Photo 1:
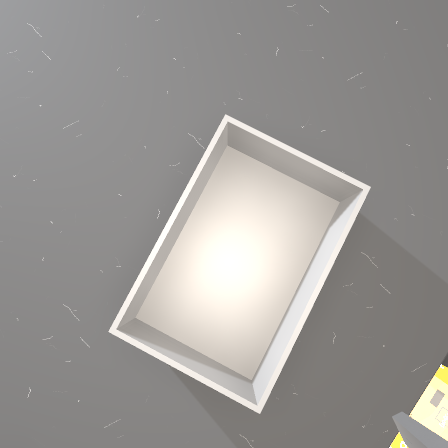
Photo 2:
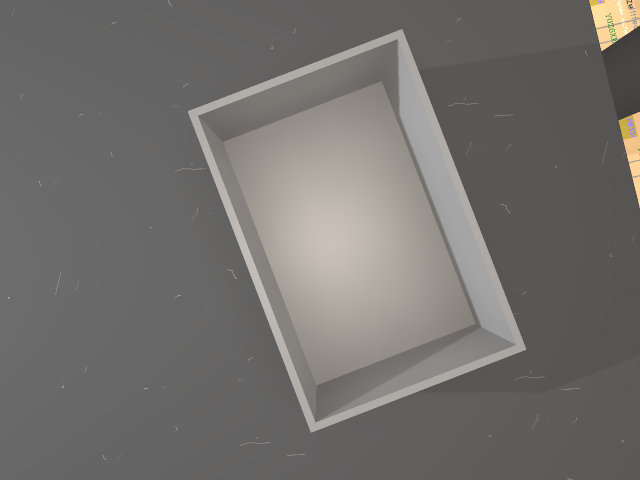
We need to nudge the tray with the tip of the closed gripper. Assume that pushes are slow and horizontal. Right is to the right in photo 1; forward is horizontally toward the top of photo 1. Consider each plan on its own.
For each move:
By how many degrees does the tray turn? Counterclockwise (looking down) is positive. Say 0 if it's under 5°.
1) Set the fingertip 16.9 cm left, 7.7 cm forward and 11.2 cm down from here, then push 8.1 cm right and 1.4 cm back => 27
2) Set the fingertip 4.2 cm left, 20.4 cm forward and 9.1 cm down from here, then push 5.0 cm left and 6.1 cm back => 14
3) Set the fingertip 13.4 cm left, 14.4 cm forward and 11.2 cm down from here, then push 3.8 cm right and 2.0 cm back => -11
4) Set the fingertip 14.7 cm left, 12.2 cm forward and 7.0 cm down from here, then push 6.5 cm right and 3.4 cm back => 0
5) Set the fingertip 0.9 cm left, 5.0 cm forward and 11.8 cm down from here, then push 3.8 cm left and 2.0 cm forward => 0
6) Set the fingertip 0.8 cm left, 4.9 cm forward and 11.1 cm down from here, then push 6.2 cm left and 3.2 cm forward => 0
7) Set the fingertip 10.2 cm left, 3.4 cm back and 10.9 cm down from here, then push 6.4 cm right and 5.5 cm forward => 25
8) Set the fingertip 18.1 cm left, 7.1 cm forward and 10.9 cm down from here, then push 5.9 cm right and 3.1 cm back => 22
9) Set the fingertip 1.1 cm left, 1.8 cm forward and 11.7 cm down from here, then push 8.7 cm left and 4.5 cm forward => -29
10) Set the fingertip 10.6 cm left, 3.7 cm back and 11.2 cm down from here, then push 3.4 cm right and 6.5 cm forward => 9
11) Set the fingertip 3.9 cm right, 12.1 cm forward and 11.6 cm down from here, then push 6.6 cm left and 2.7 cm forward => 21
